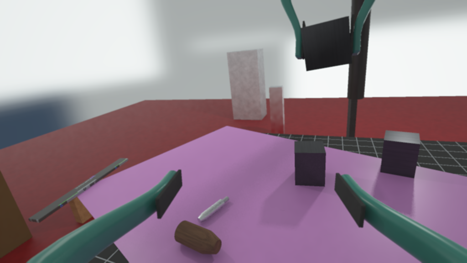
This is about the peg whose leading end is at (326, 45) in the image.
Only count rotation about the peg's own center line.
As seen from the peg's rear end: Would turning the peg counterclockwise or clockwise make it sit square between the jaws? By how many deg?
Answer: counterclockwise, 7°
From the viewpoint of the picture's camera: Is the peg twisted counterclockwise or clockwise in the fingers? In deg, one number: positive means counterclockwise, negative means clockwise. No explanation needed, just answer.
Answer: 7
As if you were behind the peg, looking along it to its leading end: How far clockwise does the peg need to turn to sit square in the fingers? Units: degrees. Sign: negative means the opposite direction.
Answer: -7
